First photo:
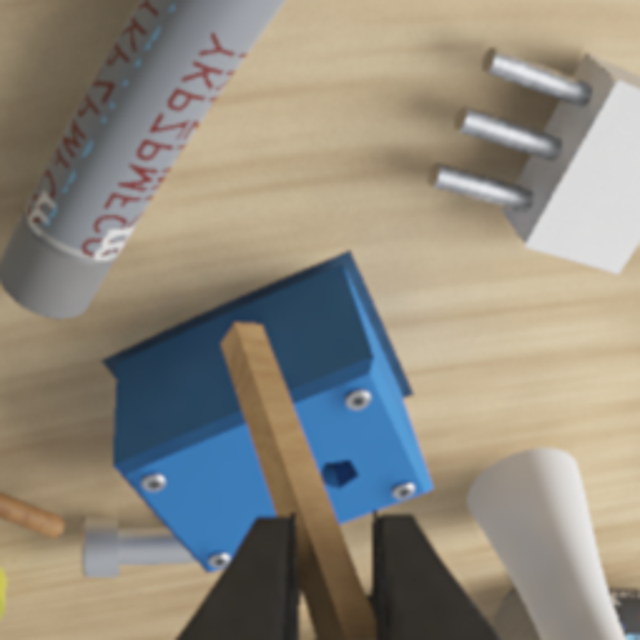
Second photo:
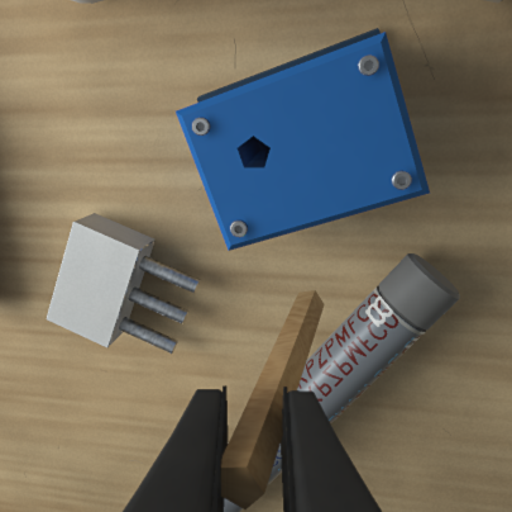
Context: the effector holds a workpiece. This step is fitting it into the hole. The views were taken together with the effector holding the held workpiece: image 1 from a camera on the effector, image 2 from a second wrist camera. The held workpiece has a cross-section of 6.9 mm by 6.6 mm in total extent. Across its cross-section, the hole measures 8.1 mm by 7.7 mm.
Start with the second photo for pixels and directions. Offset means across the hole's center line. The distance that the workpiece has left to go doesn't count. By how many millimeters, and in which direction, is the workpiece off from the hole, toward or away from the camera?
31.1 mm away from the camera
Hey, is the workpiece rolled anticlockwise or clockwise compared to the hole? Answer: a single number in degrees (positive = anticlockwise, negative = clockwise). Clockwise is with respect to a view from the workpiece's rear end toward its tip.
-21
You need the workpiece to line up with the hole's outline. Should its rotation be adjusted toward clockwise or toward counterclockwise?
It should be adjusted toward counterclockwise.
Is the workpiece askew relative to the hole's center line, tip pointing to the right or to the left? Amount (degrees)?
7° right
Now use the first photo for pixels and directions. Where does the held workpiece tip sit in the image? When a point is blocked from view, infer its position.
(243, 339)
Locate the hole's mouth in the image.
(338, 474)
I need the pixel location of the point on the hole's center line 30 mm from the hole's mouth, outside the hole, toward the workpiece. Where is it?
(367, 602)
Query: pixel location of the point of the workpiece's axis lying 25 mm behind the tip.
(282, 448)
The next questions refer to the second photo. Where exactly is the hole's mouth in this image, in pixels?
(253, 153)
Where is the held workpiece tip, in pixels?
(309, 302)
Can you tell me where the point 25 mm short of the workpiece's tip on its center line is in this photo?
(289, 355)
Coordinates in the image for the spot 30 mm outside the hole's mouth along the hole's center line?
(227, 180)
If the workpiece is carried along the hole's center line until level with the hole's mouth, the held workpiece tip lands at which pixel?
(310, 296)
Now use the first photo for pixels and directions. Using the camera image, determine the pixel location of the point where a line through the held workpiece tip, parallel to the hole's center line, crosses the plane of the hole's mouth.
(242, 327)
